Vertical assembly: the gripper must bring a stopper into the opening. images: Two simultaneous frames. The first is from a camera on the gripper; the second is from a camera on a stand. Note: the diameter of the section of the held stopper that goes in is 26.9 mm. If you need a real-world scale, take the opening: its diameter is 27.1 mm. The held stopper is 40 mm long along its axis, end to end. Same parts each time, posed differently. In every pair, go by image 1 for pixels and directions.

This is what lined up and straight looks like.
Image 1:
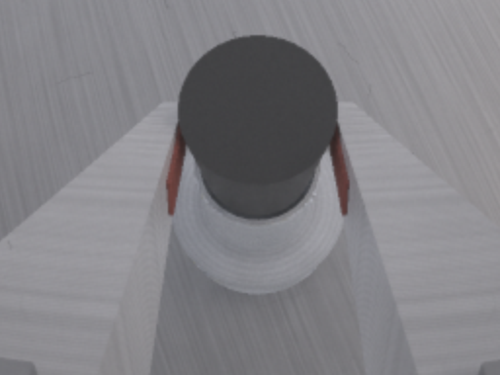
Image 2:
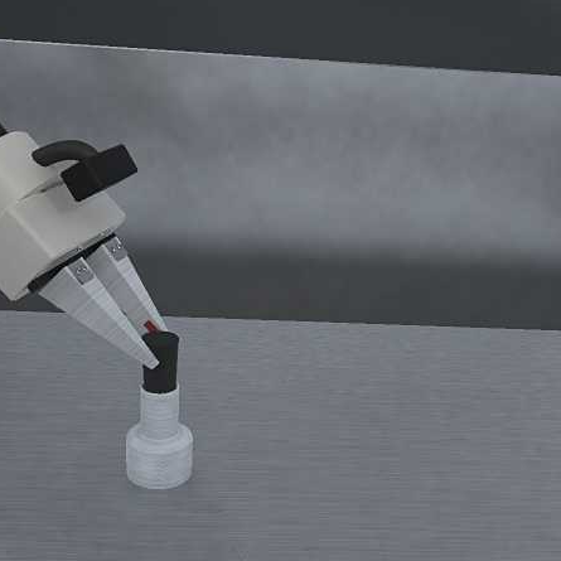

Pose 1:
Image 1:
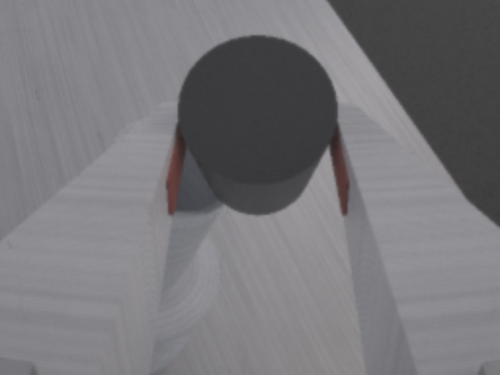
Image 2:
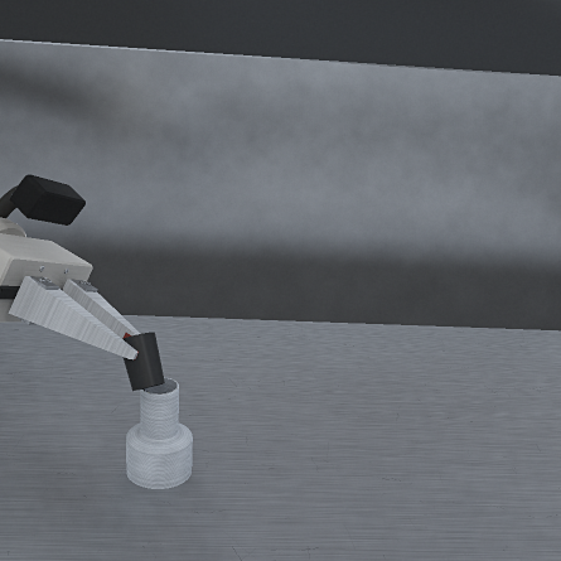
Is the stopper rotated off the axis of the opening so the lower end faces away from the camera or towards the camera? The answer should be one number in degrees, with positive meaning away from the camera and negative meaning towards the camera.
31
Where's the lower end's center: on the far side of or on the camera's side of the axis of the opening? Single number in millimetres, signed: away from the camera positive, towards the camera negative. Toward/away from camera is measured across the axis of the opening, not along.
6.0
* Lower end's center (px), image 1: [257, 163]

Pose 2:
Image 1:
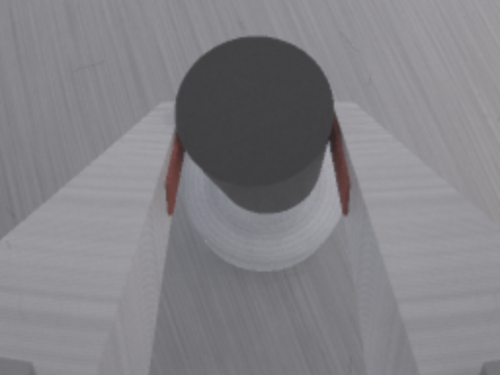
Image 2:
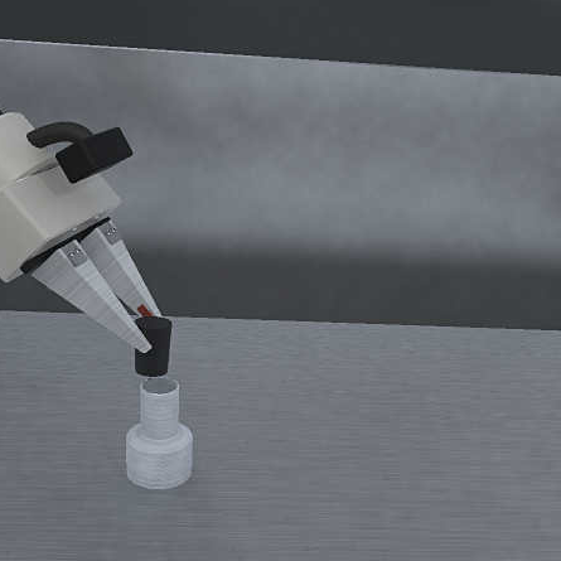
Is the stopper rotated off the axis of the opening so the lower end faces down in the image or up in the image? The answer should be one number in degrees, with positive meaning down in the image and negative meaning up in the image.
0
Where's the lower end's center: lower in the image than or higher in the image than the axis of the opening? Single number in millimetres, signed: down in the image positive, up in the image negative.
7.1
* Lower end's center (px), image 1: [267, 161]

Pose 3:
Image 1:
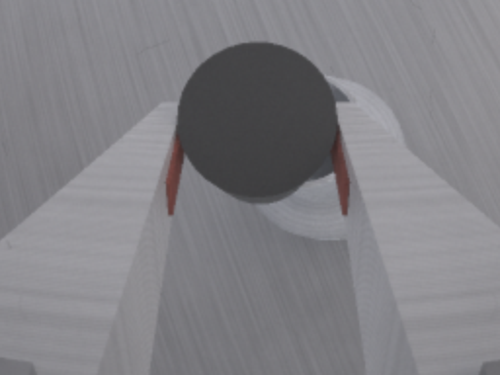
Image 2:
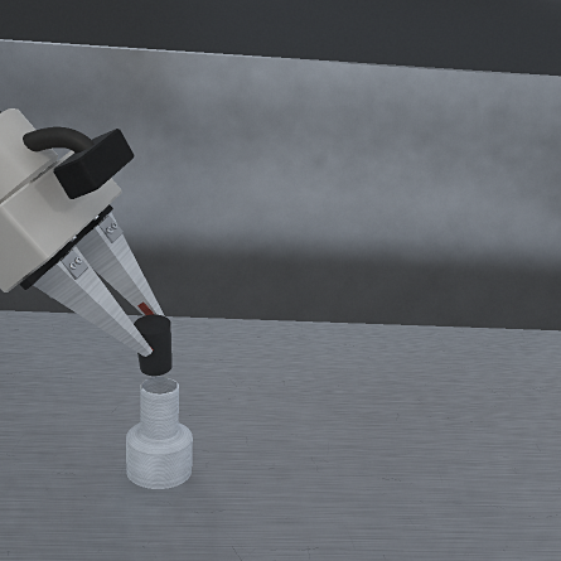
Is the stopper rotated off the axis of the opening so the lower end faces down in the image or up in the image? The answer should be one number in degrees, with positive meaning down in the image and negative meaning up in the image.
-1
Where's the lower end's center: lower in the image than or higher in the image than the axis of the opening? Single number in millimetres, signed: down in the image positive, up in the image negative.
7.3
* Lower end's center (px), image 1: [260, 151]
